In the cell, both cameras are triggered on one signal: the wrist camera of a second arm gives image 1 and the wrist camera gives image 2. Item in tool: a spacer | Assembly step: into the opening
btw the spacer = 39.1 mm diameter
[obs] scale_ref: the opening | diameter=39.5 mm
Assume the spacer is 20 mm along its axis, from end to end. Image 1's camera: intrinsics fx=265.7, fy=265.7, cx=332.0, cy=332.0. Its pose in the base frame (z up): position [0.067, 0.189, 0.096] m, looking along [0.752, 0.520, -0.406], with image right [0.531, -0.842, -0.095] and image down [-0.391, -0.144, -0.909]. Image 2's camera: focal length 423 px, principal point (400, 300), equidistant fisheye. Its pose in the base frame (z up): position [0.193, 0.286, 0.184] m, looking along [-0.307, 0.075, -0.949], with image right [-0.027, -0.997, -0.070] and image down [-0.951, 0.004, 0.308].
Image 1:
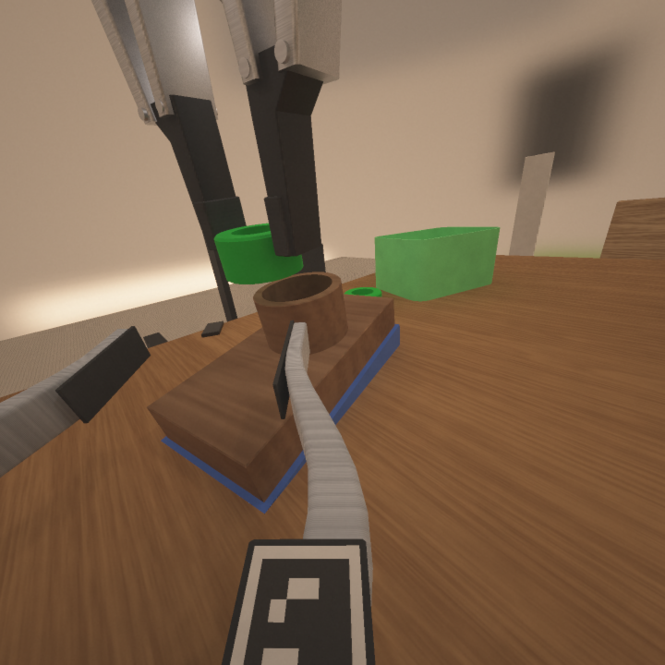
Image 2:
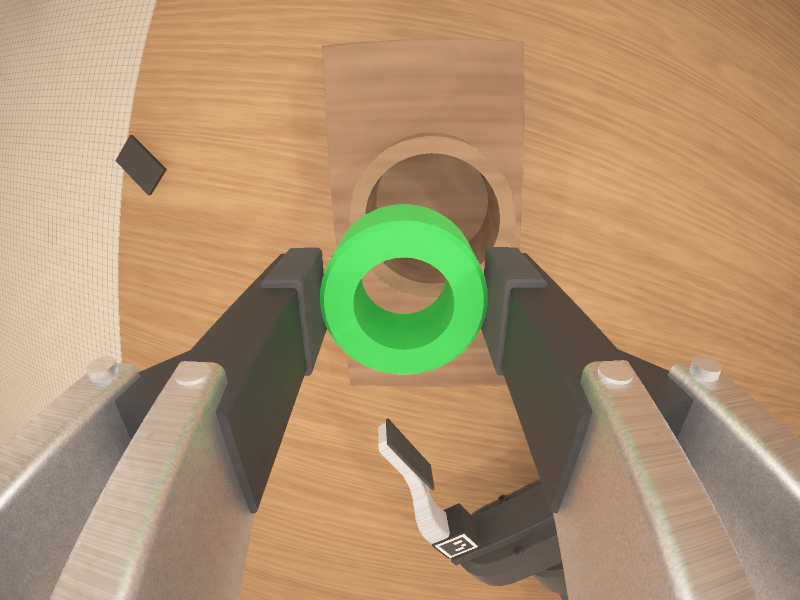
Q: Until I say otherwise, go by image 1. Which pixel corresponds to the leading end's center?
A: (265, 270)
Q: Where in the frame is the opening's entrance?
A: (297, 286)
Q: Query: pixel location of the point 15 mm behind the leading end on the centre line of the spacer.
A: (258, 240)
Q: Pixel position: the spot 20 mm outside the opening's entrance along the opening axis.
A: (288, 250)
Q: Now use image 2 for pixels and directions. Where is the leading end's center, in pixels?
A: (403, 275)
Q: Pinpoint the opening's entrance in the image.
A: (432, 220)
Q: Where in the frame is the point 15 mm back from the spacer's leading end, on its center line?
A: (403, 297)
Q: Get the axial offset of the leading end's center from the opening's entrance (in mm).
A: 13.1 mm
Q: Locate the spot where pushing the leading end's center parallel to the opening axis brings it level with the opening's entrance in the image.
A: (406, 259)
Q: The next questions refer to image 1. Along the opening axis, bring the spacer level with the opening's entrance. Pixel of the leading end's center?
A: (272, 294)
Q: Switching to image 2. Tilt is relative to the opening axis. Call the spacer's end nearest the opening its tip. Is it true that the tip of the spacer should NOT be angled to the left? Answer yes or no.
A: yes
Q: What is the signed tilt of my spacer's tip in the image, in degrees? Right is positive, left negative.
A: -3°
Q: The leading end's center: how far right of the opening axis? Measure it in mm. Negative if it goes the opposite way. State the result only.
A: -6.8
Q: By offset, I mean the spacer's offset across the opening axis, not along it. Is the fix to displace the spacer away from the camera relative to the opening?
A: No
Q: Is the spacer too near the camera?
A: No
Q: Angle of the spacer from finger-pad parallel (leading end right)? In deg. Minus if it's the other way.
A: 0
